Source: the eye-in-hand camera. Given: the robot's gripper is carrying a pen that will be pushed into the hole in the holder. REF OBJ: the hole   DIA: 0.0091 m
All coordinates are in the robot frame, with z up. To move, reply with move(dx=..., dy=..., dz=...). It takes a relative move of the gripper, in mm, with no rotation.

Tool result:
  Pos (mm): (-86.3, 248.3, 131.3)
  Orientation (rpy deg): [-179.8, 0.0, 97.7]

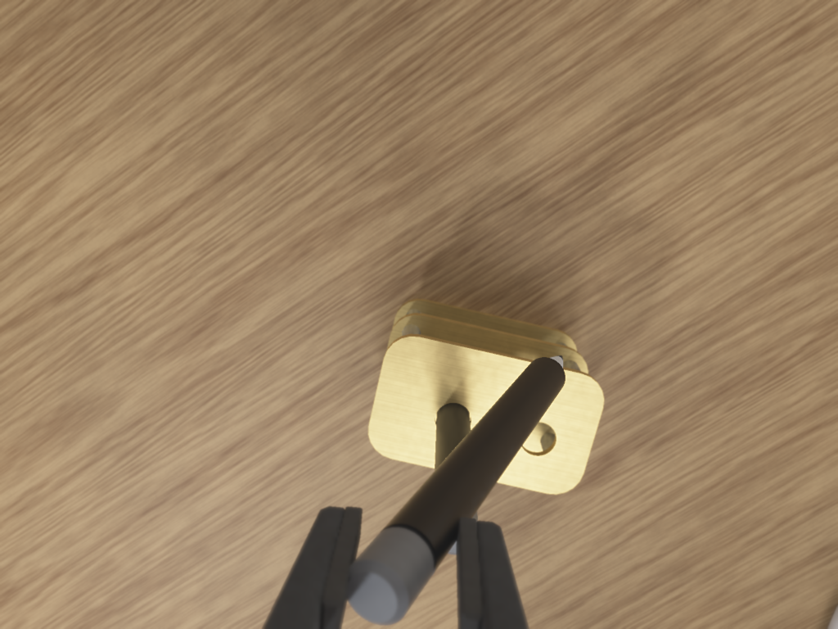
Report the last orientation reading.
[-179.8, 0.0, 97.7]
